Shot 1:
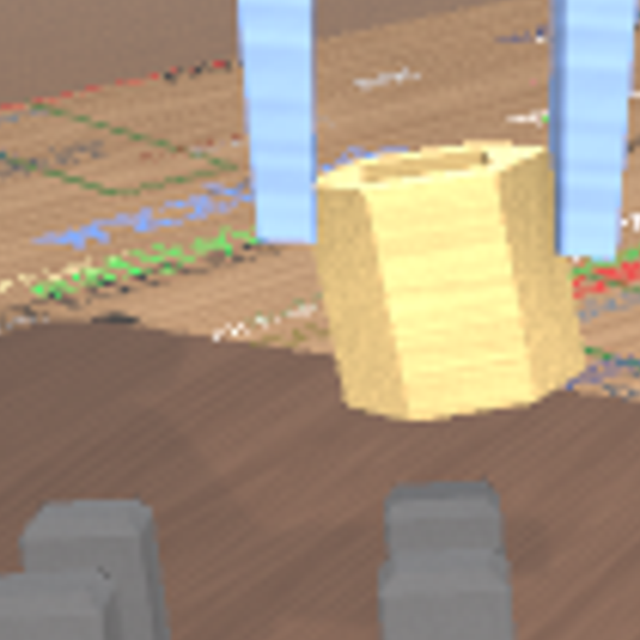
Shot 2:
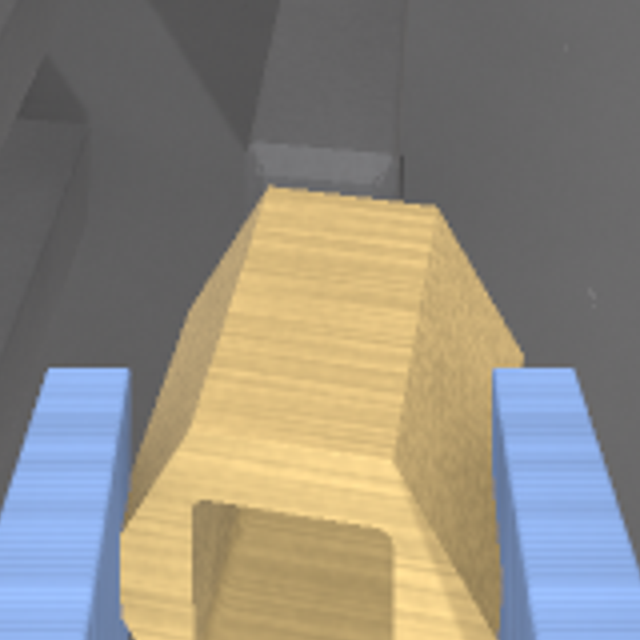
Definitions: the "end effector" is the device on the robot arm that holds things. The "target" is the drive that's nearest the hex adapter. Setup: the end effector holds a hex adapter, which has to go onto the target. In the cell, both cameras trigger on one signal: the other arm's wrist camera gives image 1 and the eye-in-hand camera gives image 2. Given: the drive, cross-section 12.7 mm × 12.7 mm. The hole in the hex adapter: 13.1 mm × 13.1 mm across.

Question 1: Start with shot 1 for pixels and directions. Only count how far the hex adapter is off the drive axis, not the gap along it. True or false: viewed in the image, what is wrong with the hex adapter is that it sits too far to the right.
True

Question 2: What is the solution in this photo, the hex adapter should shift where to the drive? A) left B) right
A

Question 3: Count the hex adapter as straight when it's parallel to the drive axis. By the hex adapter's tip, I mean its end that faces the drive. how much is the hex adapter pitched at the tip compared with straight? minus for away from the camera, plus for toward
-4°

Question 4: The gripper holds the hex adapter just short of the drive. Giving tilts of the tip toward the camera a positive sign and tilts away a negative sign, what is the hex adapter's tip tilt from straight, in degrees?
-4°

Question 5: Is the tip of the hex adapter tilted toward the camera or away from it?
away

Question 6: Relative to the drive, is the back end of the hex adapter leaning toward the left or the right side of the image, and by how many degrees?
Toward the left side, 6 degrees

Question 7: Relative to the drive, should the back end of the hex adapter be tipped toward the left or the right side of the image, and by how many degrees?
Toward the right side, 6 degrees

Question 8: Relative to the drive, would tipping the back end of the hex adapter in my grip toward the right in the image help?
Yes
